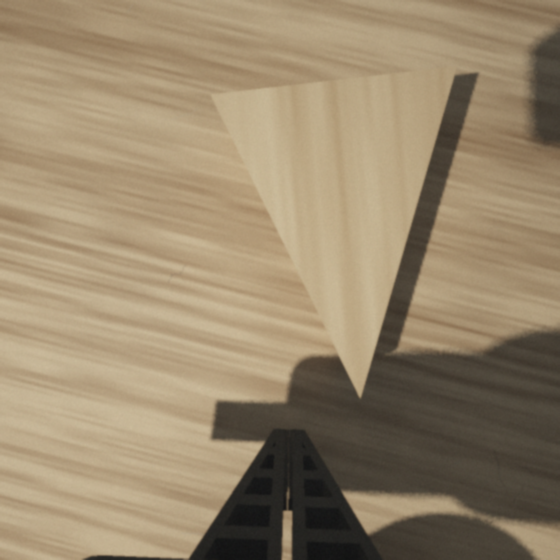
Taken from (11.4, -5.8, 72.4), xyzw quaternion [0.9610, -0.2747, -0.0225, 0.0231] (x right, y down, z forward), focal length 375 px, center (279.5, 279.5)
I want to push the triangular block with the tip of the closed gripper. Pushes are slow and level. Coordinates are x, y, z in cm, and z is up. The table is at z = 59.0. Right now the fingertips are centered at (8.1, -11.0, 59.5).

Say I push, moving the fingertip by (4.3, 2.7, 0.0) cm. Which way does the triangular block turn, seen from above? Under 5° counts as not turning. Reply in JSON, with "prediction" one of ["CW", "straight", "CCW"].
{"prediction": "CCW"}
